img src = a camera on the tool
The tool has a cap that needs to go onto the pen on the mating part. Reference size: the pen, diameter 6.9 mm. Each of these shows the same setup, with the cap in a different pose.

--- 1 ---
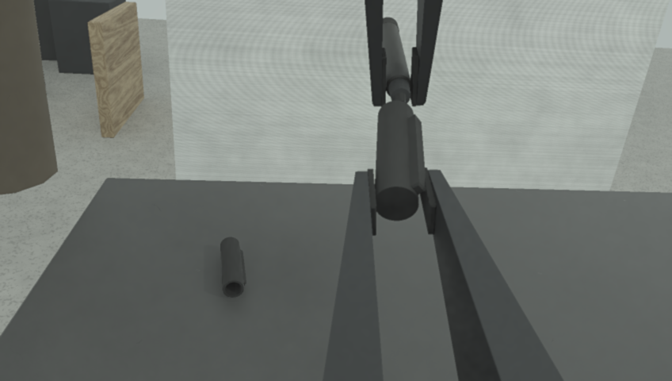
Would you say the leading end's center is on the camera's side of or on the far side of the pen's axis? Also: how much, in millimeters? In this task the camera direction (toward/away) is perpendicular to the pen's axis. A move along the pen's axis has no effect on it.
Camera's side, 1 mm
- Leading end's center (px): (395, 115)

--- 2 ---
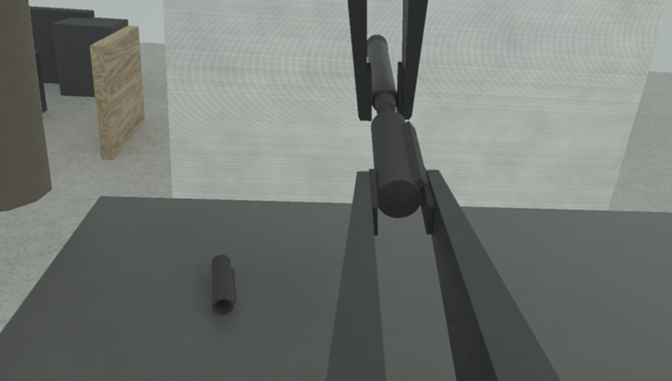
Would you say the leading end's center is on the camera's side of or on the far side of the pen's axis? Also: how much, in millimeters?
0 mm
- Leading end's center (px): (388, 126)

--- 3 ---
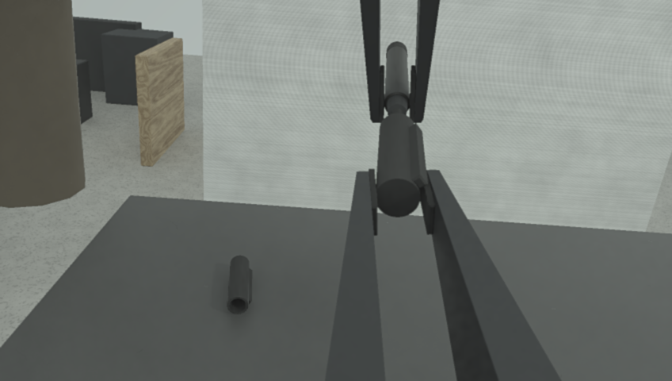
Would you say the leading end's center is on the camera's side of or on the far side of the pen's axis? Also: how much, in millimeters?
0 mm
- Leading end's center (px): (397, 129)
